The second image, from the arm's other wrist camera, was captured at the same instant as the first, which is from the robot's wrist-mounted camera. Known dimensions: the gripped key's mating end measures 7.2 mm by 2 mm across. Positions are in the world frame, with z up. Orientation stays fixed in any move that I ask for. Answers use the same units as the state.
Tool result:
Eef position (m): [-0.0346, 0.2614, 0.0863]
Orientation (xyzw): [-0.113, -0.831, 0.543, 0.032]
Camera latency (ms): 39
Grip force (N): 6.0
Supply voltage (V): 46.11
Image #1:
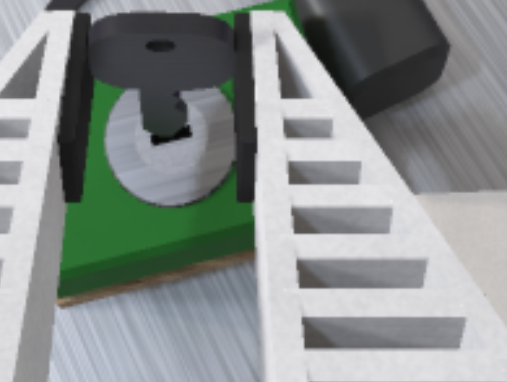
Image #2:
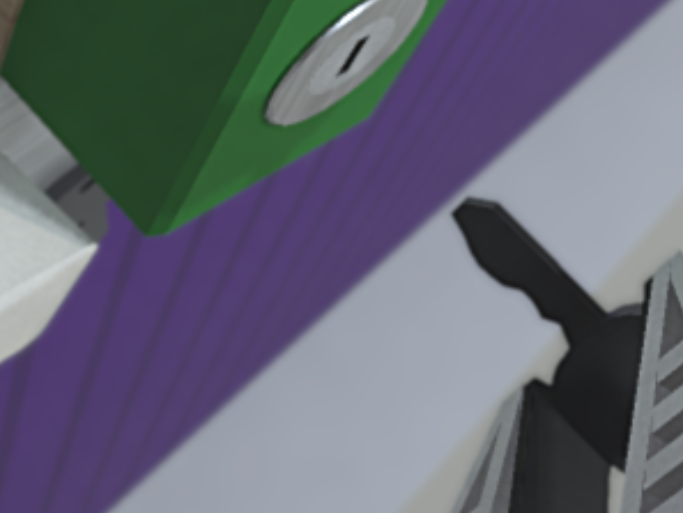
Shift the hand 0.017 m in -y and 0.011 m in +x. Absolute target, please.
[-0.0236, 0.2444, 0.0863]
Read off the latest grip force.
6.0 N
